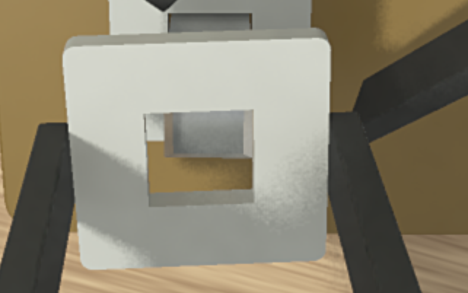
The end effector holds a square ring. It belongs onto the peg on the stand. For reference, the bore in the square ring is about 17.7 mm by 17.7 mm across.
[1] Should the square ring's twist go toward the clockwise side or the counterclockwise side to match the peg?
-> clockwise
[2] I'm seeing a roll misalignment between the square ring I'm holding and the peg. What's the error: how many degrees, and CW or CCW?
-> 2° CCW
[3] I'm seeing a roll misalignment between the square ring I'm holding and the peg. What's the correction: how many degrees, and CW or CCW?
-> 2° CW
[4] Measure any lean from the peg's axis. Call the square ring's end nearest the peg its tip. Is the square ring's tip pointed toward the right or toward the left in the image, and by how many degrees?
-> Toward the left, 2°
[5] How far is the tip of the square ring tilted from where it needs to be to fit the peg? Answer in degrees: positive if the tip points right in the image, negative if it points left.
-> -2°
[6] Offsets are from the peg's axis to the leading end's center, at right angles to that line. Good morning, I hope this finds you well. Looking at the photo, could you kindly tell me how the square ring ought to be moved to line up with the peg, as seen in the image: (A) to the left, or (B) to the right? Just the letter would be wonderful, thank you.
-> B
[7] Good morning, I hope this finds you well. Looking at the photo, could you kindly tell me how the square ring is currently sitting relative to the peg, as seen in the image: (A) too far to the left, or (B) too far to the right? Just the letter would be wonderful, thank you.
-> A
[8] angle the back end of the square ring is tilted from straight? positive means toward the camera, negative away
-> -2°
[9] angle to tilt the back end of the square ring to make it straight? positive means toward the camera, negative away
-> +2°
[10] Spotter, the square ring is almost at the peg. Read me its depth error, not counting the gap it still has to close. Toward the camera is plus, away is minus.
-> +1.9 mm
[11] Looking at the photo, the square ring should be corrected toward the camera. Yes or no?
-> No
